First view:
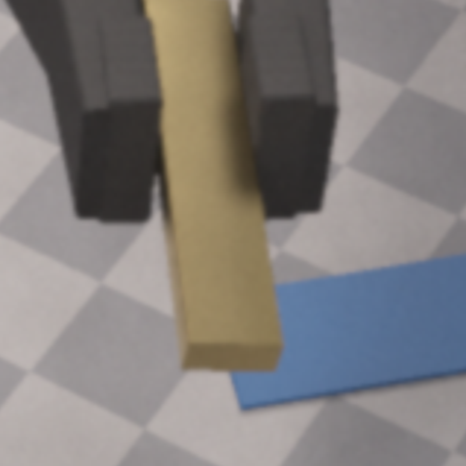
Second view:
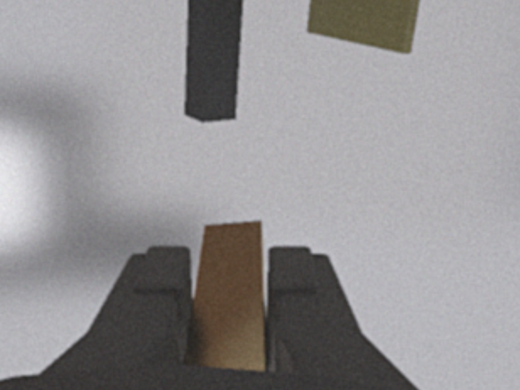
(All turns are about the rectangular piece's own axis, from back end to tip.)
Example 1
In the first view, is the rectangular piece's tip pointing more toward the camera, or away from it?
Toward
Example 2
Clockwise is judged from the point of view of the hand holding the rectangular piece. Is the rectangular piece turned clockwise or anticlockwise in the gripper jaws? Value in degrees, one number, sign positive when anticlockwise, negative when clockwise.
5
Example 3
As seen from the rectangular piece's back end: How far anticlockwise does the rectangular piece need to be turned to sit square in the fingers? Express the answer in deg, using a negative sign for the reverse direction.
-5
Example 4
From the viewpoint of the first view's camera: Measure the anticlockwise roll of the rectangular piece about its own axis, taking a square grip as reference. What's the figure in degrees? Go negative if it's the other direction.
-5
